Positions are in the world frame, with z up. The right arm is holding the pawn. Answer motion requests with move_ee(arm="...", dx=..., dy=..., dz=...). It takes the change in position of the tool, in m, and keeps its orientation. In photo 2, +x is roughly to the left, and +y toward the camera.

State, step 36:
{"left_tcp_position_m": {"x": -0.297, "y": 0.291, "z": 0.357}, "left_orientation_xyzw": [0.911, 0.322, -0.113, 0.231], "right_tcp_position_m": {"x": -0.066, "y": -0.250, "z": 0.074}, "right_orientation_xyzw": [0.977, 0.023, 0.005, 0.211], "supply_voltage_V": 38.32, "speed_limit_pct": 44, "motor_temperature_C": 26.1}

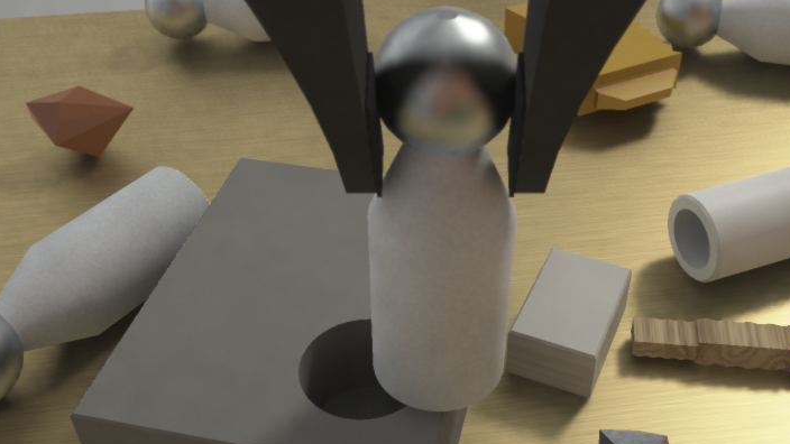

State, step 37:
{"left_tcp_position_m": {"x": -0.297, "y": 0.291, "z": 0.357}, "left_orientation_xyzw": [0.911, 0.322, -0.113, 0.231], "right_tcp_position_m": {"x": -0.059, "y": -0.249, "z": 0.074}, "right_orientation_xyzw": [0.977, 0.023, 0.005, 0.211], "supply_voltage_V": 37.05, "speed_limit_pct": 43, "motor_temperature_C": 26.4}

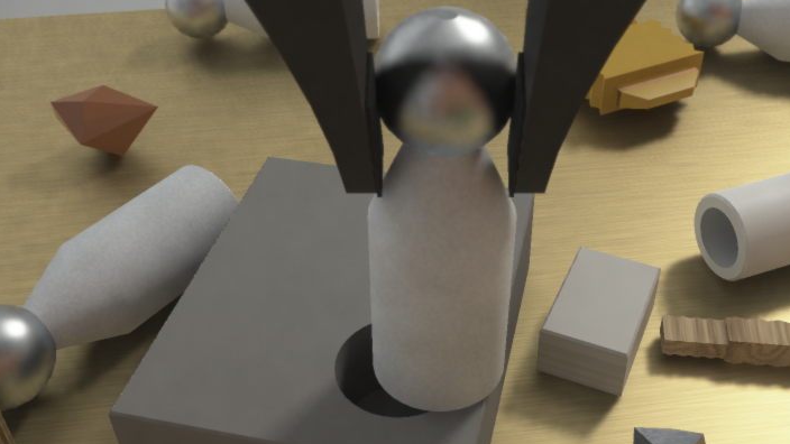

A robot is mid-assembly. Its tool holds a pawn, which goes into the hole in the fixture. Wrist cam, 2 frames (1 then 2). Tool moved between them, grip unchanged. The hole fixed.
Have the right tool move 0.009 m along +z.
move_ee(arm="right", dx=0.000, dy=0.000, dz=0.009)
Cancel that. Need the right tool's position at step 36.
{"x": -0.066, "y": -0.250, "z": 0.074}
